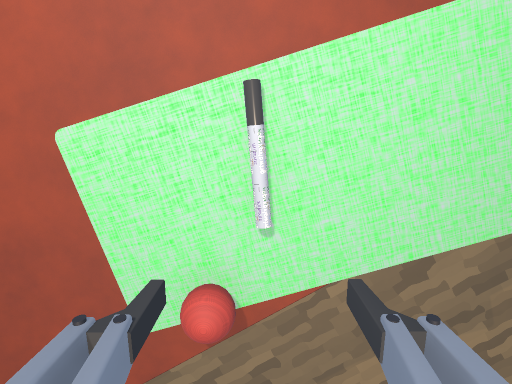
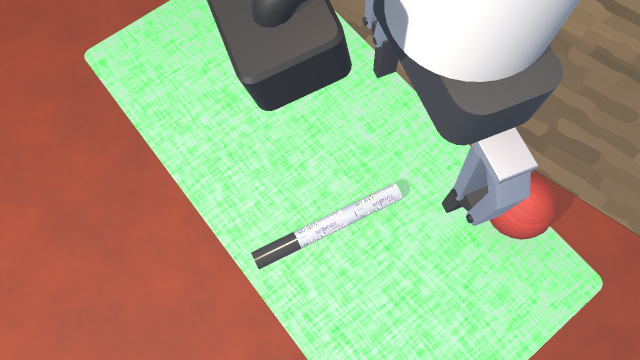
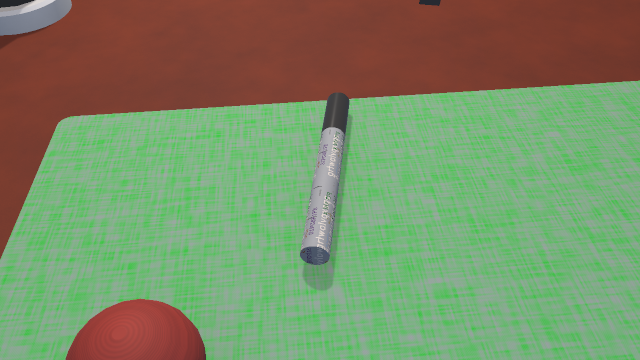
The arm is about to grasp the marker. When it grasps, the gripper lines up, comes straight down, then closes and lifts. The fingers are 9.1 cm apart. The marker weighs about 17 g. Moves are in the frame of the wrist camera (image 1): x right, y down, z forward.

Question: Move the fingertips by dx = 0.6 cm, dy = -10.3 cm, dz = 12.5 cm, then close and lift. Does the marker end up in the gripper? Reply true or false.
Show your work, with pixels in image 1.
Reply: Open fingertips: (215, 136) and (310, 136)
Their height above the table: 0.8 cm
Way in: clear.
The fingers overlap it by 0.8 cm from their tips.
Width at the pads: 1.5 cm
Once gripped, the pads press on it head-on.
Weight: about 17 g
Center of mass: (258, 156), 1.9 cm horizontally from the middle of where it's gripped
The pads can hold that.
Answer: true

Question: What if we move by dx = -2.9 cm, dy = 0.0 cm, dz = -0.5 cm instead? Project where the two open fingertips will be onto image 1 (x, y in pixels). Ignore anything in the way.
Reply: (101, 295) and (289, 295)

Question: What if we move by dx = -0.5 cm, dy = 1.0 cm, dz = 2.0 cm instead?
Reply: (168, 296) and (326, 296)

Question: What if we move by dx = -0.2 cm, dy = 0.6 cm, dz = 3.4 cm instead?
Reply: (181, 280) and (326, 280)

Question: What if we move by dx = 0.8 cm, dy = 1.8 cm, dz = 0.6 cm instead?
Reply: (184, 322) and (358, 321)
